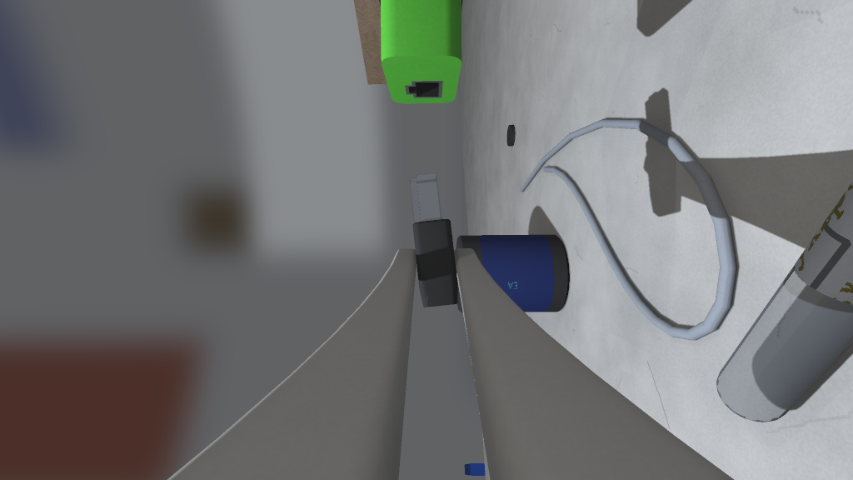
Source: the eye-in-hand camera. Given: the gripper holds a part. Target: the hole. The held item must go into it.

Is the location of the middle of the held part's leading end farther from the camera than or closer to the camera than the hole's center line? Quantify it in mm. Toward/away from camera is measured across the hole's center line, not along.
3 mm farther
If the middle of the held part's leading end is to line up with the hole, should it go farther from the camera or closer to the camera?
closer
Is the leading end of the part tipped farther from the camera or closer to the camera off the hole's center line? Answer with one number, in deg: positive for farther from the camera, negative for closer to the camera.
7
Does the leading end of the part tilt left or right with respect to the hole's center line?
left
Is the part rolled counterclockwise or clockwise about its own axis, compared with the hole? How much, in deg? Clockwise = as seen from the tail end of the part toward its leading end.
0 degrees
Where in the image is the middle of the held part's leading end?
(426, 178)
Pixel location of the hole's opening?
(427, 89)
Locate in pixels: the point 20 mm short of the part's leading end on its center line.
(433, 238)
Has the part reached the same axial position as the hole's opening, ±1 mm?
no
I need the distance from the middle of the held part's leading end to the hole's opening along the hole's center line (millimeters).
27
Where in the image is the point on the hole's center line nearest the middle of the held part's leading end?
(428, 176)
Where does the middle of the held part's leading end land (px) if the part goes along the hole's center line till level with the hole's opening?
(425, 93)
